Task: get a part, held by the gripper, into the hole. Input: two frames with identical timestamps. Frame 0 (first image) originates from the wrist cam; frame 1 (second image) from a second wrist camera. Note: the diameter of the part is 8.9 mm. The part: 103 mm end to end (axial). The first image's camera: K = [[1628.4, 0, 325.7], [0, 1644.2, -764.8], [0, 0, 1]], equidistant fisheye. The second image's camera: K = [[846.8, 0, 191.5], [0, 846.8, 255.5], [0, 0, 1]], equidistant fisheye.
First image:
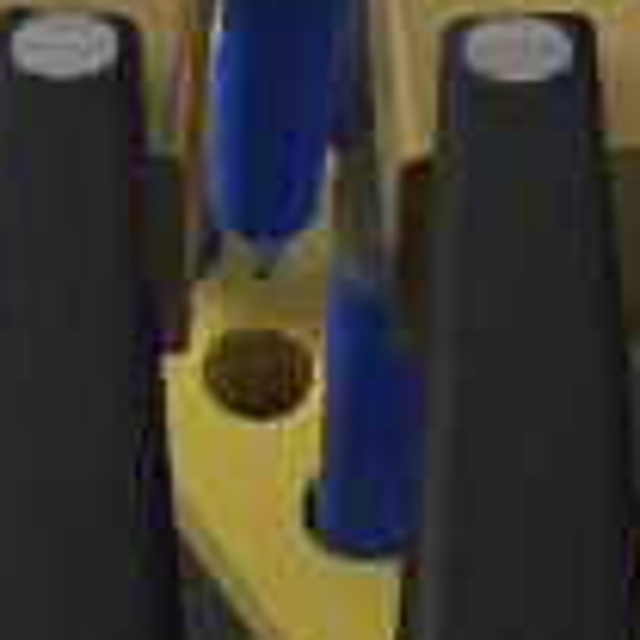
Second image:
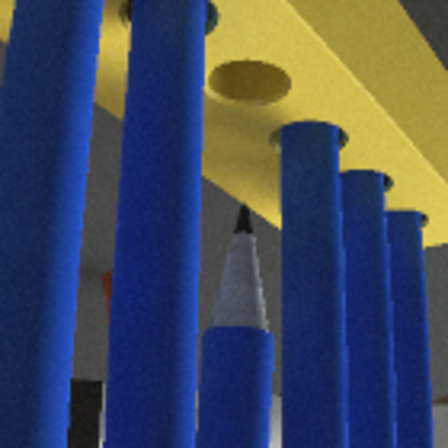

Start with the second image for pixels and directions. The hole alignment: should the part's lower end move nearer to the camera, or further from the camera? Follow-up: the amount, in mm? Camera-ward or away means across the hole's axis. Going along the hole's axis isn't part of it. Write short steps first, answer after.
The second image: leading end at (244, 205), hole at (247, 84)
The first image: leading end at (261, 276), hole at (261, 371)
Let g be the gap along the axis, d the offset away from the second image's camera, and s the offset to the right in the second image
s ≈ -0.3 mm
In the second image it looks 15.8 mm out along the axis: 0.84 g + 0.54 d = 15.8
In the first image it looks 9.4 mm out along the axis: 0.34 g + 0.94 d + 0.02 s = 9.4
Solving: g = 16.1 mm, d = 4.2 mm
Answer: Nearer, 4.2 mm

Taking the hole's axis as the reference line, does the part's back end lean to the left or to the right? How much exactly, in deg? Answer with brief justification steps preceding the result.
Leading end at (244, 205)
20 mm back along its center line: (237, 352)
If it were straight, that would be at (243, 352)
The difference has a component of 6.3 px to the left
At about 8.1 px/mm, that's 6.3 / 8.1 = 0.8 mm
Its back end leans asin(0.8 / 20) = 2° that way, so its leading end points to the right
Answer: Left, 2°

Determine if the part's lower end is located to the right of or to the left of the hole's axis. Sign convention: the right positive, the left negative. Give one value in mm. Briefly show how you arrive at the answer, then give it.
Leading end at (244, 205), hole at (247, 84)
Gap along the axis ≈ 16.1 mm
Pushed straight in, it lands at (244, 100)
Its miss has a component of 2.3 px to the left
Scale that way ≈ 7.26 px/mm
Offset = 2.3 / 7.26 = 0.3 mm
Answer: -0.3
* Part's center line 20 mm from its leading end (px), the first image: (268, 187)
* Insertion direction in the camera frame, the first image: [-0.02, 0.86, 0.51]
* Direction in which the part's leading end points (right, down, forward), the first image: [-0.06, 0.86, 0.51]
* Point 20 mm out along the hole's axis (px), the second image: (247, 219)
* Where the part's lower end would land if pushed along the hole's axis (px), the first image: (263, 335)

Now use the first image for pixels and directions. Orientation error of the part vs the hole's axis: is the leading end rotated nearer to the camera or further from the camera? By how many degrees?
0°

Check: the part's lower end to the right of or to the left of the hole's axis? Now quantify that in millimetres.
Right, 0.4 mm
